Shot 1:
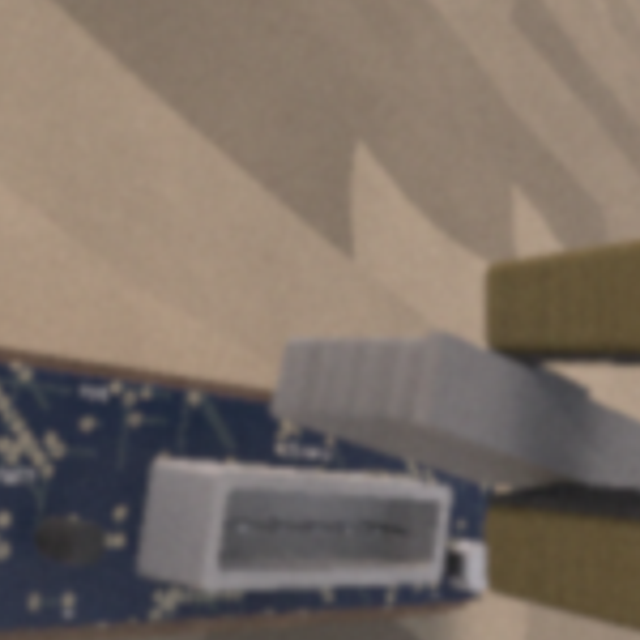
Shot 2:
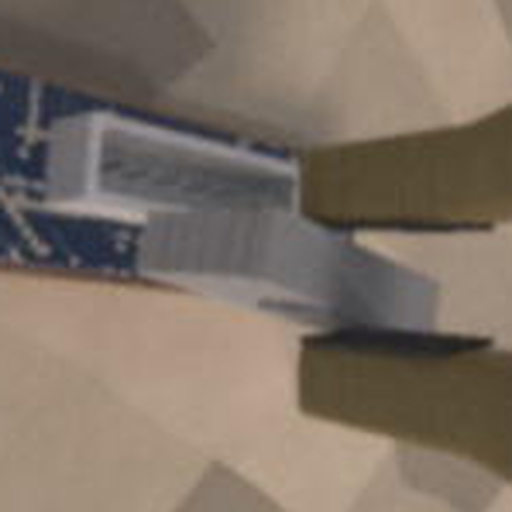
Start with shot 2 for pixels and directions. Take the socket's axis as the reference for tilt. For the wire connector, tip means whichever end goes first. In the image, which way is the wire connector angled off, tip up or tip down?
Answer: Tip up
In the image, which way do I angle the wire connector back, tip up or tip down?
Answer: Tip down
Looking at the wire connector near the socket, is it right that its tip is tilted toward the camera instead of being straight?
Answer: Yes
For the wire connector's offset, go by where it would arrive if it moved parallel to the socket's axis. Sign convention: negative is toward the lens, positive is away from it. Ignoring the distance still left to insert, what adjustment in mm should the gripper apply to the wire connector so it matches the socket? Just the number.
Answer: 1.7
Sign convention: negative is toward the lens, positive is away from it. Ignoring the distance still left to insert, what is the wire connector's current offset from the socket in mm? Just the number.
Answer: -1.7
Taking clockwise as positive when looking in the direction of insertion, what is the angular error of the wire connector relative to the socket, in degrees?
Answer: 8°
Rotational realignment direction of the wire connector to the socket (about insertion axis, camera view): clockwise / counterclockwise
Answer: counterclockwise
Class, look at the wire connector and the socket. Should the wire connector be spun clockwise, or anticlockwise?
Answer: anticlockwise
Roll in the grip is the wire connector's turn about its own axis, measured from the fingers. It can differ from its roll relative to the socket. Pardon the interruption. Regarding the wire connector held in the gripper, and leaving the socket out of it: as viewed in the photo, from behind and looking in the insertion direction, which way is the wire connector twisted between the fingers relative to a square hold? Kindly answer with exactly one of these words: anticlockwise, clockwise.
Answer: clockwise
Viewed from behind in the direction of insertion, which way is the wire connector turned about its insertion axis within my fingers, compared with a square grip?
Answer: Clockwise
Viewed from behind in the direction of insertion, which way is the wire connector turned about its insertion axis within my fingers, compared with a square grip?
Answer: Clockwise
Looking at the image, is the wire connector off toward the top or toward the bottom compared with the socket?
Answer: It's off toward the bottom of the image.
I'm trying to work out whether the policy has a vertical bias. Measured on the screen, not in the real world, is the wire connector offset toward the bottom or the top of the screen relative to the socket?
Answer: Bottom
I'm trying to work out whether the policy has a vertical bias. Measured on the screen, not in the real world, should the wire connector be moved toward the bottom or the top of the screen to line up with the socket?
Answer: Top
